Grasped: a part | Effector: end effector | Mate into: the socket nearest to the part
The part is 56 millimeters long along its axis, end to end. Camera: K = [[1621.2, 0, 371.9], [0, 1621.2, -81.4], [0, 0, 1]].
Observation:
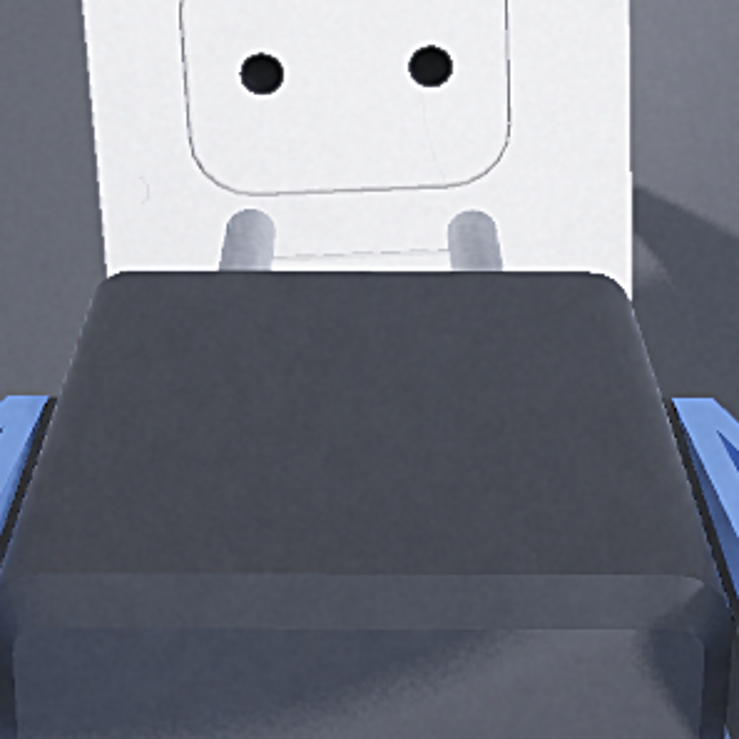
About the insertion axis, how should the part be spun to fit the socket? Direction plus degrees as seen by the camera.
CCW 3°
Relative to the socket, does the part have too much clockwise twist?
Yes.
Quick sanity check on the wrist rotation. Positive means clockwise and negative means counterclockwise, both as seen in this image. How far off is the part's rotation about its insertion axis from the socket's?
3°
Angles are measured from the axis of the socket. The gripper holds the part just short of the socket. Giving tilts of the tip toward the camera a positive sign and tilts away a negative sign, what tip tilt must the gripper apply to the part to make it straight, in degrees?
-2°
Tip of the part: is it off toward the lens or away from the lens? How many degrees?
Toward the lens, 2°
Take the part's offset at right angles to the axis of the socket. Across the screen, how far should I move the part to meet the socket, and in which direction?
1.8 mm to the left
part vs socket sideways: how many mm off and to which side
1.8 mm, right
